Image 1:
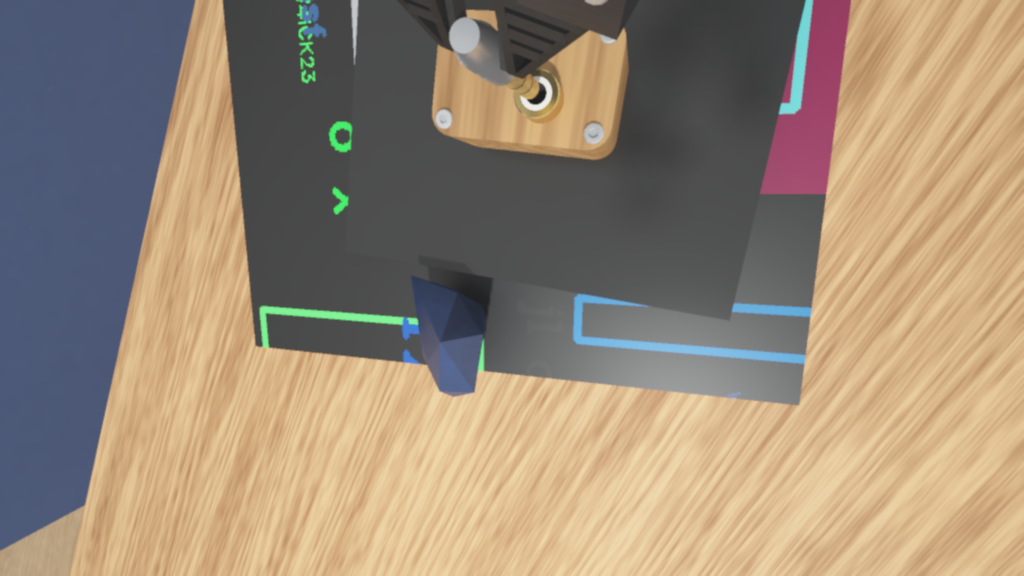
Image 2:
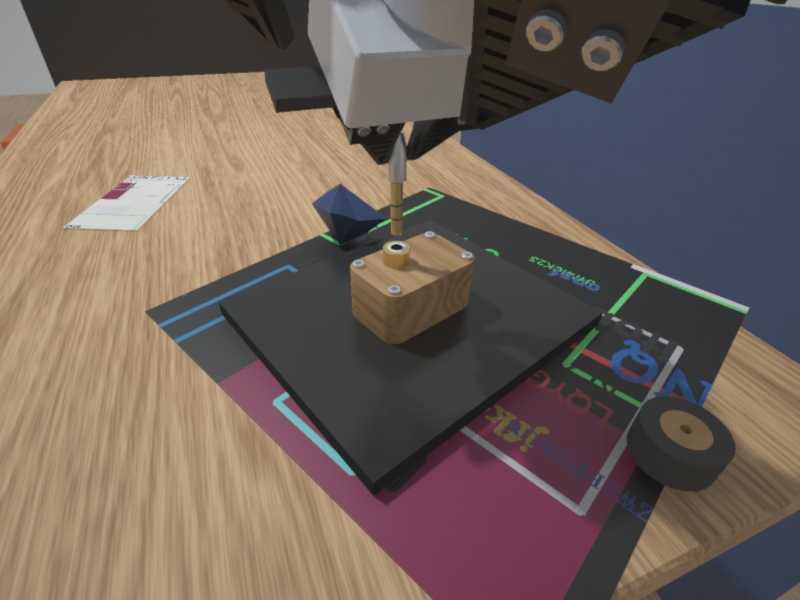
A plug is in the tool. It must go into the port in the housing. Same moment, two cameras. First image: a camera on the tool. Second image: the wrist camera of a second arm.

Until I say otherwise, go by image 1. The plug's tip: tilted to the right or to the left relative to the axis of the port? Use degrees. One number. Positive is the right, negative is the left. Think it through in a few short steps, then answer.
Tip at x=529, y=88
50 mm back along its center line: x=469, y=40
If it were straight, that would be at x=472, y=27
The difference has a component of 3.0 px to the left
At about 4.66 px/mm, that's 3.0 / 4.66 = 0.6 mm
Its tail end leans asin(0.6 / 50) = 1° that way, so its tip points to the right
Answer: +1
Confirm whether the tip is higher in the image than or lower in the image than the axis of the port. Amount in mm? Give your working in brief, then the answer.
Tip at x=529, y=88, port at x=536, y=93
Gap along the axis ≈ 8.1 mm
Pushed straight in, it lands at x=535, y=94
Its miss has a component of 1.3 px toward the bottom of the picture
Scale that way ≈ 3.28 px/mm
Offset = 1.3 / 3.28 = 0.4 mm
Answer: lower, 0.4 mm
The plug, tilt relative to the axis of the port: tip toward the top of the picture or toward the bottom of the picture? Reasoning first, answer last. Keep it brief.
Tip at x=529, y=88
50 mm back along its center line: x=469, y=40
If it were straight, that would be at x=472, y=27
The difference has a component of 11.9 px toward the bottom of the picture
At about 5.34 px/mm, that's 11.9 / 5.34 = 2.2 mm
Its tail end leans asin(2.2 / 50) = 3° that way, so its tip points toward the top of the picture
Answer: up
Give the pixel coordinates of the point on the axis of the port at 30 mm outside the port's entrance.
x=511, y=66
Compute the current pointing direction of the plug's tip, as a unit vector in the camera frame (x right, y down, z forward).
[0.28, -0.21, 0.94]
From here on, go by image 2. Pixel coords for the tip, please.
x=396, y=233
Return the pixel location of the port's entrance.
x=396, y=247
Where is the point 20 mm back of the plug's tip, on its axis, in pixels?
x=396, y=198
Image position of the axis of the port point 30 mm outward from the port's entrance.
x=398, y=196
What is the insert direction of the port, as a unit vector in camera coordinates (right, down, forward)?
[-0.03, 0.79, 0.61]
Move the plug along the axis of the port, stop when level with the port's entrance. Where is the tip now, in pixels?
x=396, y=246
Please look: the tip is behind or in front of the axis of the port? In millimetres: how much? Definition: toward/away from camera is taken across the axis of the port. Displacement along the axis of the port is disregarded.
behind, 0.4 mm
